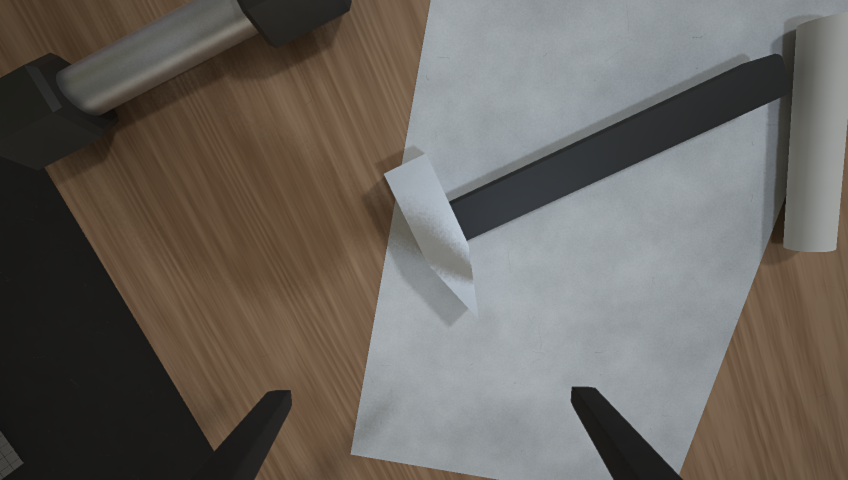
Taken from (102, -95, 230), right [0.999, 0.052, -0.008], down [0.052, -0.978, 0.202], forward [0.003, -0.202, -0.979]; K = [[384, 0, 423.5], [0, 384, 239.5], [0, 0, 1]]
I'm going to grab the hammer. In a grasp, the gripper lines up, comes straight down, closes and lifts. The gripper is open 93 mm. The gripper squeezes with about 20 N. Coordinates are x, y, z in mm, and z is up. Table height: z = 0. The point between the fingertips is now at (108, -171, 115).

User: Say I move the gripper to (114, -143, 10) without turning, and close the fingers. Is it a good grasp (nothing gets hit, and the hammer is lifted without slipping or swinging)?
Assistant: Yes

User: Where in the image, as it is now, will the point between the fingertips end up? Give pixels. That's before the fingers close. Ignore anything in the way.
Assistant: (442, 245)

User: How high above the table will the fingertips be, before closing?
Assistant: 10 mm
